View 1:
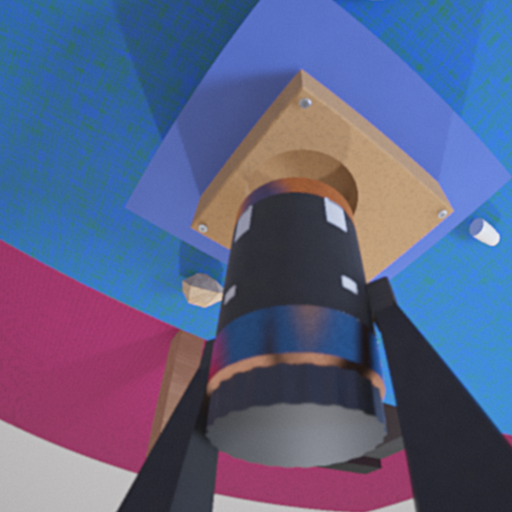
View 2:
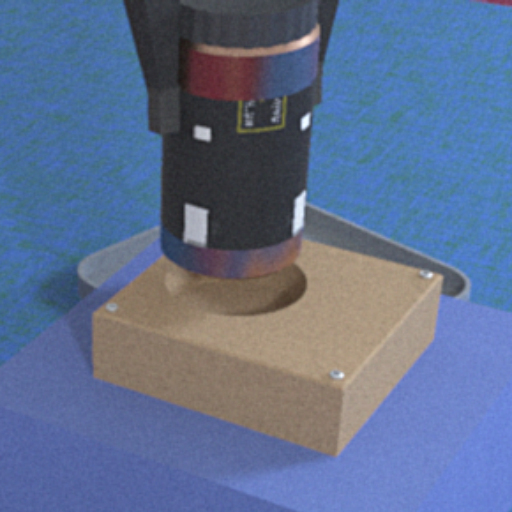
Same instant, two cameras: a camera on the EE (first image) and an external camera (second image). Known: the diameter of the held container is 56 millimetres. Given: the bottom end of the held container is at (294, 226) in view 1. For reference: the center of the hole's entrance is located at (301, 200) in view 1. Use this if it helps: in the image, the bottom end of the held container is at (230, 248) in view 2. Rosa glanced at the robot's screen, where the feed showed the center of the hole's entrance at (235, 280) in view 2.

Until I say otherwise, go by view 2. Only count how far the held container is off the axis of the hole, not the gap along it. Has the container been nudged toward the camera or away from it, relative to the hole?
Toward it
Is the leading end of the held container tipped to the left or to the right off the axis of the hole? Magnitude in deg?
0°
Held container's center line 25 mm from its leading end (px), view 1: (295, 261)
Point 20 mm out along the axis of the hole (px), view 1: (302, 224)
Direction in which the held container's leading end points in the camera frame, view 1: [0.01, -0.63, 0.78]
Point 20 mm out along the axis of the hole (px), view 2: (238, 236)
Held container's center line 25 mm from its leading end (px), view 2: (233, 190)
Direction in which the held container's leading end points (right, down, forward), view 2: [0.04, 0.82, 0.57]
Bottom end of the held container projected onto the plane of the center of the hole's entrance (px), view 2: (228, 284)
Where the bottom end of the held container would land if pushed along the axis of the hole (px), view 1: (294, 206)
